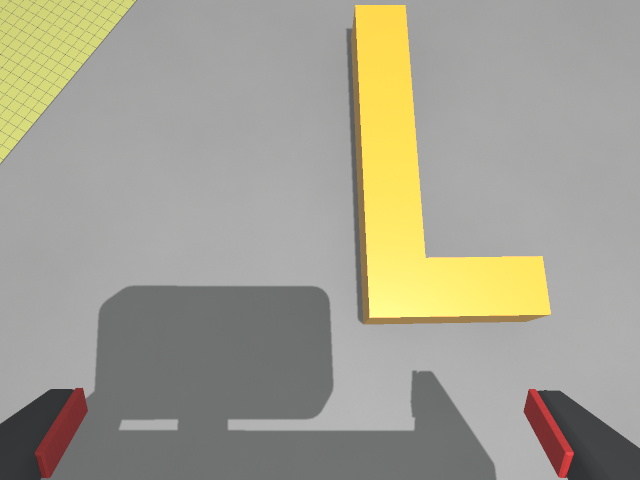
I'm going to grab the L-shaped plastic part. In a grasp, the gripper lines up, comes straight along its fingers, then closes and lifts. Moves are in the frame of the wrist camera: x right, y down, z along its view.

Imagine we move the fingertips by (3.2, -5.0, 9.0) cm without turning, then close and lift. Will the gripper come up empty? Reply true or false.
false

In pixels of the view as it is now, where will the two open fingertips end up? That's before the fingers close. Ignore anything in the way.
(270, 202) and (512, 204)

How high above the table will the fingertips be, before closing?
1.7 cm
